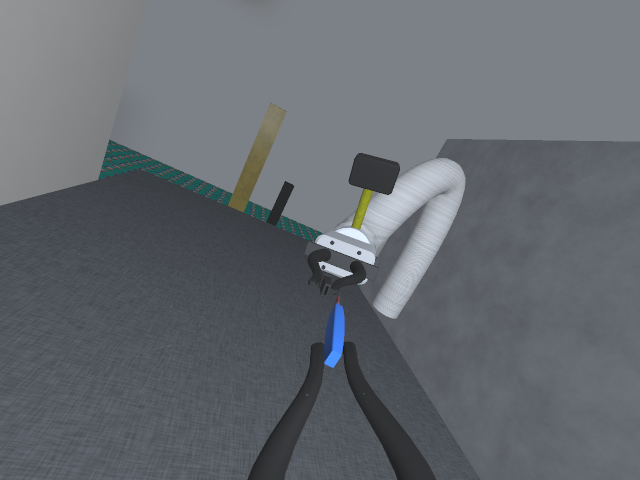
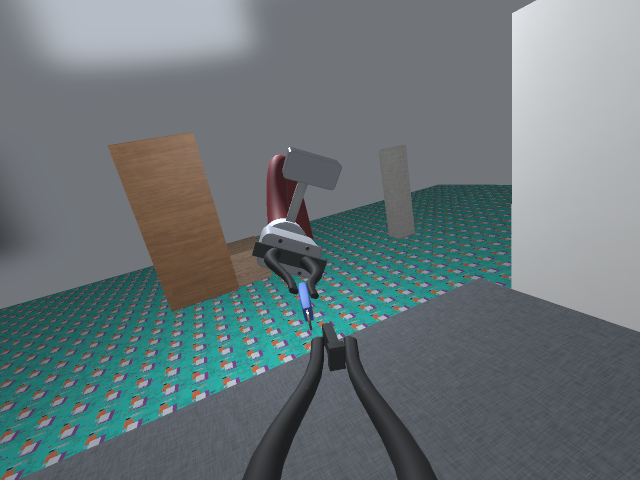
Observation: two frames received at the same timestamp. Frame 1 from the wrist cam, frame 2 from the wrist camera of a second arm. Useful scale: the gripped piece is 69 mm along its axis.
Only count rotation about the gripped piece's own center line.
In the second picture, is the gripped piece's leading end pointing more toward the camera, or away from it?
Toward
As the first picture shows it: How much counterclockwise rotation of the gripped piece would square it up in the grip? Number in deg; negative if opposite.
30
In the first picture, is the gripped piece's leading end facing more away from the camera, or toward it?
Away
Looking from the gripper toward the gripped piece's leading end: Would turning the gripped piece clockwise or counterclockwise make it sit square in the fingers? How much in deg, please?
Counterclockwise, 30°
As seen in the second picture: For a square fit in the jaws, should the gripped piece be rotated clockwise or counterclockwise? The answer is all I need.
Clockwise
